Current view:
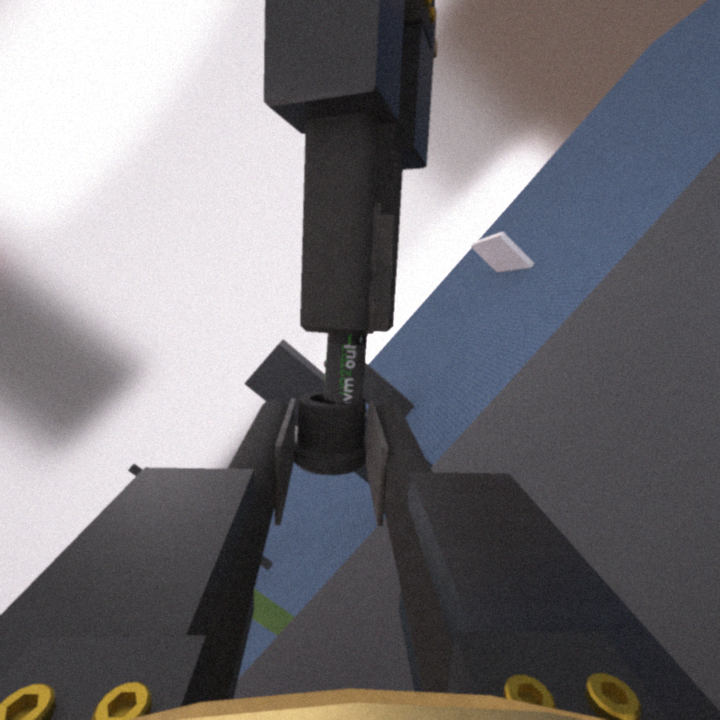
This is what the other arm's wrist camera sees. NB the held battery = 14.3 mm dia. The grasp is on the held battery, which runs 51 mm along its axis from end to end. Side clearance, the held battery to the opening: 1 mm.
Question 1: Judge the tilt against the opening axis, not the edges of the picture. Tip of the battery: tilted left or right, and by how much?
Left by 2°

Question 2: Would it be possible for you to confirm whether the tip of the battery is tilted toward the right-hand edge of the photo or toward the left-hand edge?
It is tilted toward the left-hand edge.

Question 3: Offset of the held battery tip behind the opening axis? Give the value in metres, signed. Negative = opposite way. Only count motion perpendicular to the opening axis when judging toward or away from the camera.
-0.0010

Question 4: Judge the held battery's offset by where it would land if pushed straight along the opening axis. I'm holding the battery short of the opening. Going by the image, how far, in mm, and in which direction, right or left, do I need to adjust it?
3.8 mm, left

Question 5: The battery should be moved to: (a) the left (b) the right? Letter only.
a

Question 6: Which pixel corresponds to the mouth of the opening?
[332, 398]

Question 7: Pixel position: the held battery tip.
[343, 398]

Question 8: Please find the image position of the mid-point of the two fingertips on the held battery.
[350, 331]

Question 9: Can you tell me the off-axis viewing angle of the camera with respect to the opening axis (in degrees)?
77

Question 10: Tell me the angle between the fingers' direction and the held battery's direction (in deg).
2

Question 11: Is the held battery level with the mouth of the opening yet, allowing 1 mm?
yes

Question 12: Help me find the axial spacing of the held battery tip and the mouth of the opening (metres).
0.0004

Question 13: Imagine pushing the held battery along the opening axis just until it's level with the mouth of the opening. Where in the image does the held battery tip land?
[343, 399]

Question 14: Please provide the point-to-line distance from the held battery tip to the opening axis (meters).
0.0040
